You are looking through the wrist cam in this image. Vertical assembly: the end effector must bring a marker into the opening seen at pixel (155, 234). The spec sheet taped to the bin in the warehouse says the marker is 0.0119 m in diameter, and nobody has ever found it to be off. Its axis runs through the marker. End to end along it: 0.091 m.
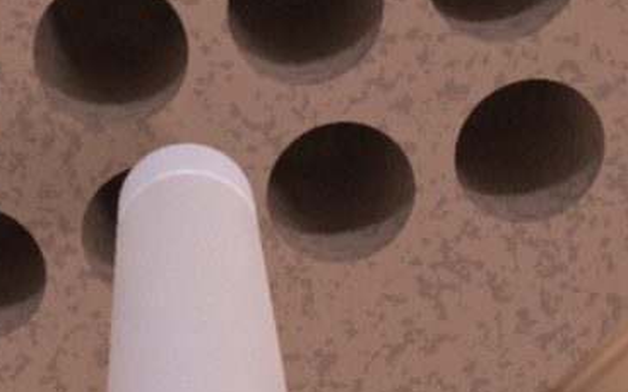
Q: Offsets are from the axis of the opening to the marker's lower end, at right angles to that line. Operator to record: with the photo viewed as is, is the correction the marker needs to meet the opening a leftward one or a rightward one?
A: Leftward

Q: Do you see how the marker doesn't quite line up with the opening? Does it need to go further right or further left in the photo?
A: It needs to go further left.

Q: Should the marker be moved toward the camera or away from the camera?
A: away from the camera
